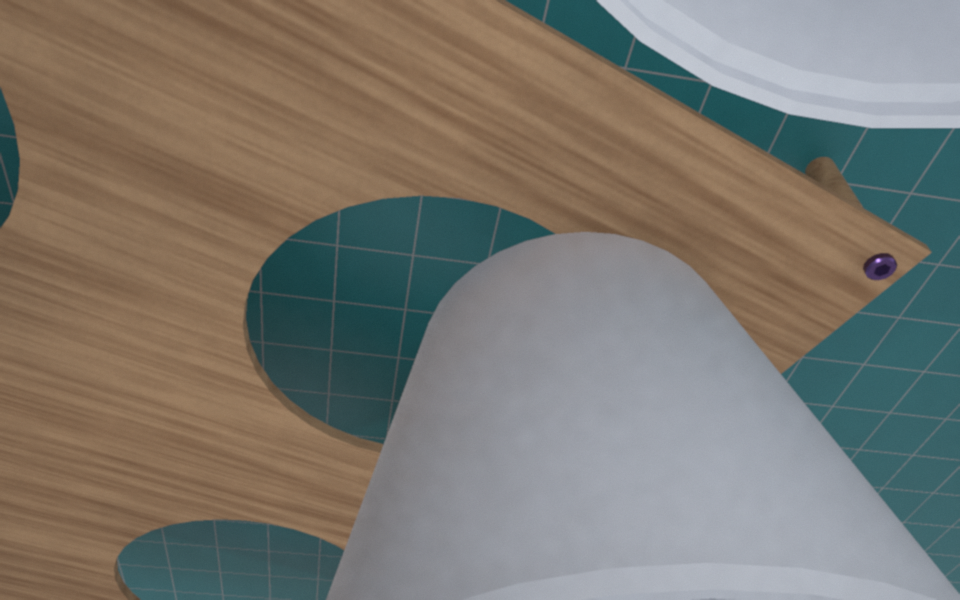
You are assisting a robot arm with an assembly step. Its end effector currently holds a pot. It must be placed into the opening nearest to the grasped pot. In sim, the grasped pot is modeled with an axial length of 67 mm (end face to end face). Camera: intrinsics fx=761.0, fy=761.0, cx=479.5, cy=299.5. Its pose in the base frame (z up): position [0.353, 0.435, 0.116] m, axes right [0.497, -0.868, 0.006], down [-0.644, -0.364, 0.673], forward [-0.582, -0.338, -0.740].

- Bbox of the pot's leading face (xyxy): [422, 233, 727, 469]
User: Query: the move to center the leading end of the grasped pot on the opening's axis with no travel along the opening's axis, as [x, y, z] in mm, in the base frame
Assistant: [-12.2, 20.2, 0.0]
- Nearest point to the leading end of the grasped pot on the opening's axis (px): (430, 367)
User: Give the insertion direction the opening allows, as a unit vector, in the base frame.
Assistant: [0.00, 0.00, -1.00]
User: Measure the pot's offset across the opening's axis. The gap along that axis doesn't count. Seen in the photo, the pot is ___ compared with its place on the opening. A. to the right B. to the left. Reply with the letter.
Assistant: A
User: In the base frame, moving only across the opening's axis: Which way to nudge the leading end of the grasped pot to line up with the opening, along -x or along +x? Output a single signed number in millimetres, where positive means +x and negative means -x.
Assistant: -12.2
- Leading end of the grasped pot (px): (573, 364)
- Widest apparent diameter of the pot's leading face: 306 px
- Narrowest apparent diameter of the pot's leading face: 235 px
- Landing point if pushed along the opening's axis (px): (571, 345)
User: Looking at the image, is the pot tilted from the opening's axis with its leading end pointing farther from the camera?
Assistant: Yes
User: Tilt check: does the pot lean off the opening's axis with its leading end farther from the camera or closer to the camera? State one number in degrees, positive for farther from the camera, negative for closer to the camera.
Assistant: +8
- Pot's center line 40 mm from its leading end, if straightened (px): (604, 599)
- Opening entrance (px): (431, 348)
